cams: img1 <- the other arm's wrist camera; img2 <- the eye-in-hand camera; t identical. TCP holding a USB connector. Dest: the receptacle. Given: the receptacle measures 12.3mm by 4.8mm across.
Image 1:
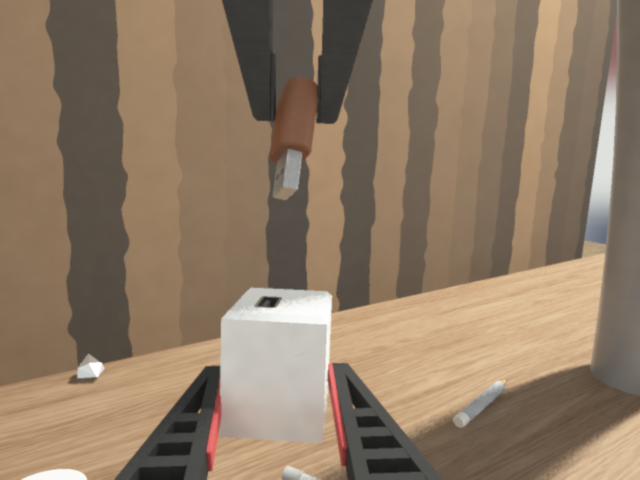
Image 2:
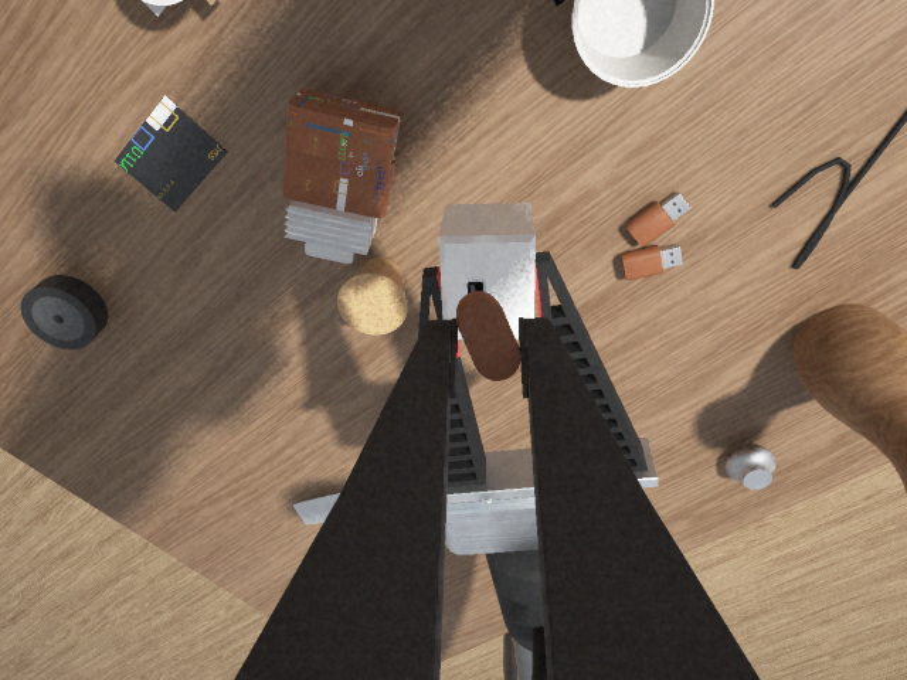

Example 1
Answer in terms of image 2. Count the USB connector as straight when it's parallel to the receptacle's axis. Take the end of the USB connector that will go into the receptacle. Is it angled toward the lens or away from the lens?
Away from the lens
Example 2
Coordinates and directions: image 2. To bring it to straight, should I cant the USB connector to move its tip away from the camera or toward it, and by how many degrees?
Tip toward the camera, 21°
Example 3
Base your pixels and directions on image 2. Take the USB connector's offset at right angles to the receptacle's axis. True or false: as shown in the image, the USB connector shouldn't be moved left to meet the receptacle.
False
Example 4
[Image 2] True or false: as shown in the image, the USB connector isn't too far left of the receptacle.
True
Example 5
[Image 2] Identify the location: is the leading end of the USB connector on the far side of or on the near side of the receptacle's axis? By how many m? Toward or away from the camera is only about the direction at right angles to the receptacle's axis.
near side, 0.008 m
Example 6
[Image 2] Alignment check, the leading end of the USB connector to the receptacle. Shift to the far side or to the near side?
far side
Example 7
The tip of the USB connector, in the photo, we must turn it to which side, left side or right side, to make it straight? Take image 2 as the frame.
right
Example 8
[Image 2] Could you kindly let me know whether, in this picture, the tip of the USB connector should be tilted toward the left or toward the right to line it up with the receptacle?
The tip should be tilted toward the right.
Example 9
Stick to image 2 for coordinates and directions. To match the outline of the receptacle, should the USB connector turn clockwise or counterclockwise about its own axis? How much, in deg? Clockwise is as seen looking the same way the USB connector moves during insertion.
clockwise, 22 degrees
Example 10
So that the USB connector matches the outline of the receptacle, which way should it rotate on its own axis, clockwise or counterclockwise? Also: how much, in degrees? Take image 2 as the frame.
clockwise, 22 degrees
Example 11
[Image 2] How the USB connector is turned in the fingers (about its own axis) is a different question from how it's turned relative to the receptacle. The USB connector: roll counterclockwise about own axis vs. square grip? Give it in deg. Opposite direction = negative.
22
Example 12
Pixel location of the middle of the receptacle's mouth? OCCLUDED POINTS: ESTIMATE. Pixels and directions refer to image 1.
(268, 301)
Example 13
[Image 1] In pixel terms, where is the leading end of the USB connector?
(284, 193)
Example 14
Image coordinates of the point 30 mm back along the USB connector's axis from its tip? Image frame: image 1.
(296, 102)
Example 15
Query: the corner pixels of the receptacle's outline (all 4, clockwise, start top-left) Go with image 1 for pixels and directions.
(263, 296), (279, 297), (273, 307), (256, 306)
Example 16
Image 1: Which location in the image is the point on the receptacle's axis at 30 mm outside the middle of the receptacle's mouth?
(271, 198)
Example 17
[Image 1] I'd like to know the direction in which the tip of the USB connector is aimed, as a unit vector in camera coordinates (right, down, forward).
[-0.11, 0.97, -0.23]
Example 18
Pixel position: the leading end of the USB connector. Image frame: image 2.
(483, 323)
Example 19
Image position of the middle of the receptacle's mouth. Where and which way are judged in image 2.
(475, 300)
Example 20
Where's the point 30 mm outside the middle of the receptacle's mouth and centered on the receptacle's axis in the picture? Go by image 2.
(473, 348)
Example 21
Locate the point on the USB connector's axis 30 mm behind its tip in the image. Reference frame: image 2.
(488, 338)
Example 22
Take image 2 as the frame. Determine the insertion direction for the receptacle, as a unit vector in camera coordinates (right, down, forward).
[0.05, -0.46, 0.88]
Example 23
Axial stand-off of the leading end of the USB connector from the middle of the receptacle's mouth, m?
0.031 m
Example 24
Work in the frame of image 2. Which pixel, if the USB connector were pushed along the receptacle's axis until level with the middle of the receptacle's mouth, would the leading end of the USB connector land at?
(484, 277)
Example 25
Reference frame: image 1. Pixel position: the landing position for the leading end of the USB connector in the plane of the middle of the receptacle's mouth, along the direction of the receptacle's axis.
(281, 296)
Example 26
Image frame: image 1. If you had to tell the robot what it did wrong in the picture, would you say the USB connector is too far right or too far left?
I'd say it's too far right.
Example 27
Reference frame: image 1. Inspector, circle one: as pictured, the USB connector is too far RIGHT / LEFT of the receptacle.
Right
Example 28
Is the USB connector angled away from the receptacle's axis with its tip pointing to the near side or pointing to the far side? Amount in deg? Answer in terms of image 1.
near side, 20 degrees
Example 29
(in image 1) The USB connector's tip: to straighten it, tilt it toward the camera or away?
Away, by 20°.
